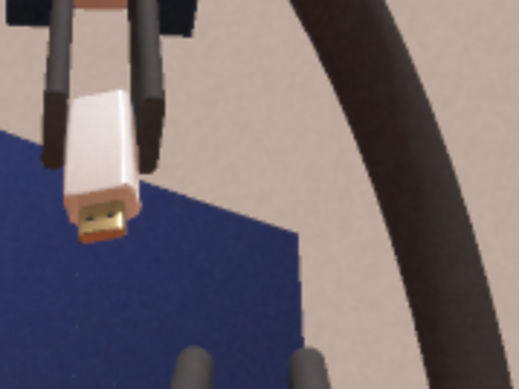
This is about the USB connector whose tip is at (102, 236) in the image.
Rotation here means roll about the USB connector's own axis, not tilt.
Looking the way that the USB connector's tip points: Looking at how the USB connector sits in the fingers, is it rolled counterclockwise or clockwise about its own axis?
Clockwise
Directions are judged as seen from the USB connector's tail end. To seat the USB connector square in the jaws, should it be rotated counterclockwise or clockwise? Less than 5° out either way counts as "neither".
Counterclockwise
